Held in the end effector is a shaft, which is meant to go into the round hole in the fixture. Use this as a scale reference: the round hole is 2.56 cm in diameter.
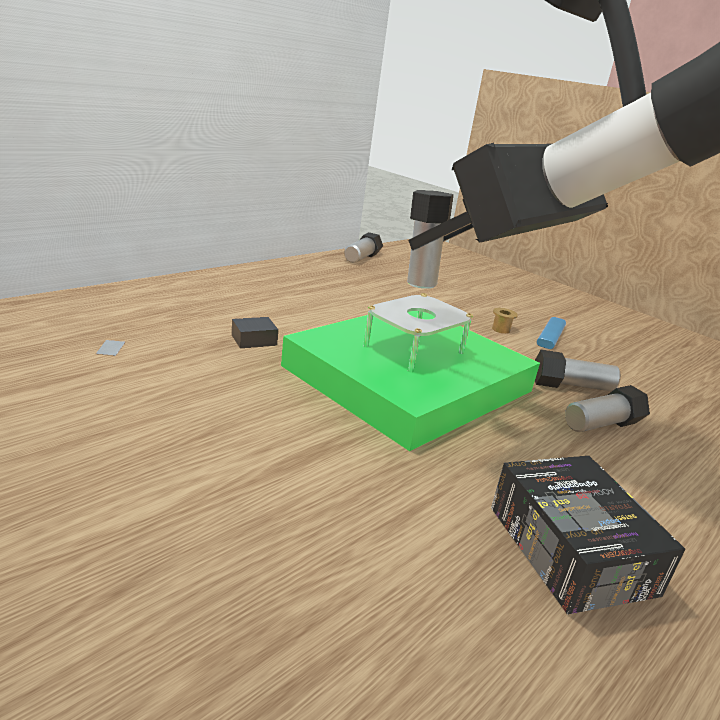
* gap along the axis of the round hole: 28.3 mm
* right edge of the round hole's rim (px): (436, 316)
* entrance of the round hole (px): (421, 313)
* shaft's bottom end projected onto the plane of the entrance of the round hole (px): (416, 316)
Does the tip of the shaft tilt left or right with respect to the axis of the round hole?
right
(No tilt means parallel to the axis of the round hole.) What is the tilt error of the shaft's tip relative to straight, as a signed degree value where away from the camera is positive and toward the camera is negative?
-4.2°
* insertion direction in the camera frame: [-0.13, 0.89, 0.44]
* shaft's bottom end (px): (421, 285)
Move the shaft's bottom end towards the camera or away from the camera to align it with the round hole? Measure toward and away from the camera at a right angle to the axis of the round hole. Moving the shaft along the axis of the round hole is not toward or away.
away
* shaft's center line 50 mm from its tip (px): (429, 225)
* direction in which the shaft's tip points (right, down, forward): [-0.09, 0.93, 0.37]
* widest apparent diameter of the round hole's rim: 29 px
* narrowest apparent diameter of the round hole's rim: 11 px
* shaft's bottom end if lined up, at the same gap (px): (427, 282)
